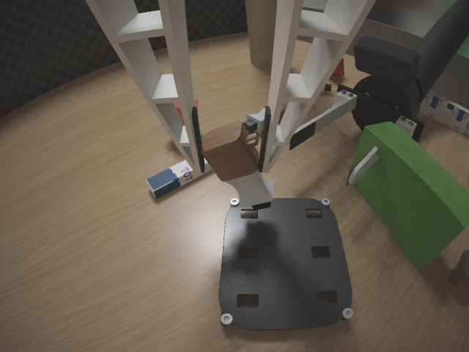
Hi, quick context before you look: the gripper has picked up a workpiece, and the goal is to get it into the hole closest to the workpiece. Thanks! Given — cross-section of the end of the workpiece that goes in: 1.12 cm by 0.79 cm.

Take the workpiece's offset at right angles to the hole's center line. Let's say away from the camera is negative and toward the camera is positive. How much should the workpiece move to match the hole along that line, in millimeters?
-1.9 mm

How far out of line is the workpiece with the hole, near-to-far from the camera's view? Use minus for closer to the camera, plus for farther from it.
-1.9 mm

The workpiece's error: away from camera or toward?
Toward the camera.

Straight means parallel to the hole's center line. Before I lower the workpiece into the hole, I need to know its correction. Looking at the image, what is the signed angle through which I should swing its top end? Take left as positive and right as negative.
-24°

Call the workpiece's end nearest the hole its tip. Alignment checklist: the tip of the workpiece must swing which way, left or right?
left

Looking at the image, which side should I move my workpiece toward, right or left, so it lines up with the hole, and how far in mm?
Left, 8.2 mm

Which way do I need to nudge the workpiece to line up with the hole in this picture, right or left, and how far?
Left, 8.2 mm

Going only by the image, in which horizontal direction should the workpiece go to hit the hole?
Leftward

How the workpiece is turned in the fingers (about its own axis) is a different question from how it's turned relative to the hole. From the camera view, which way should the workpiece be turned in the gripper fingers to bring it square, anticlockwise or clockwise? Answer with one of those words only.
anticlockwise

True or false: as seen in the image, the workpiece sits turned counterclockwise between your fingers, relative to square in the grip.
False
